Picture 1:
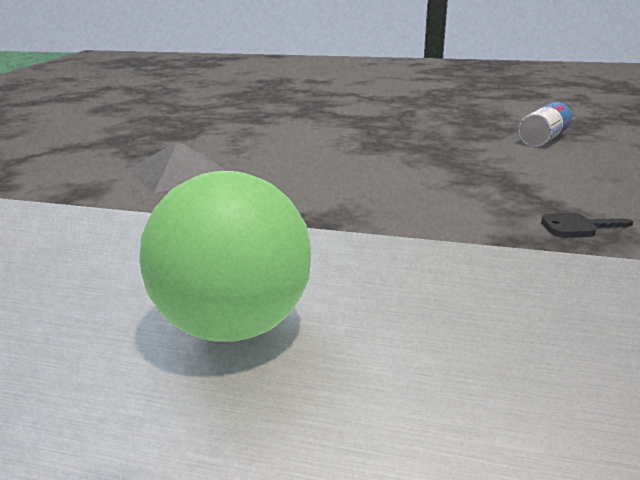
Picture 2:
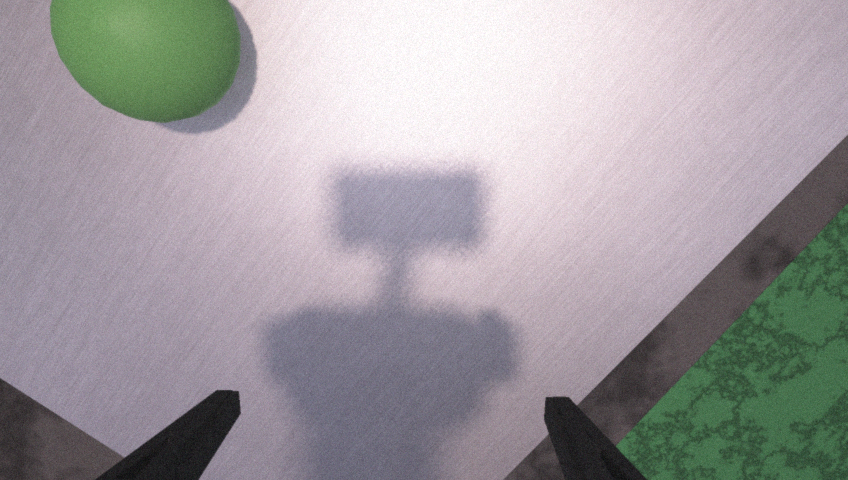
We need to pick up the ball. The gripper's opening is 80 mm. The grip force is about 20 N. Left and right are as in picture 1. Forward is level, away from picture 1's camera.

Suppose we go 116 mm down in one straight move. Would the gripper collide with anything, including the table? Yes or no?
No
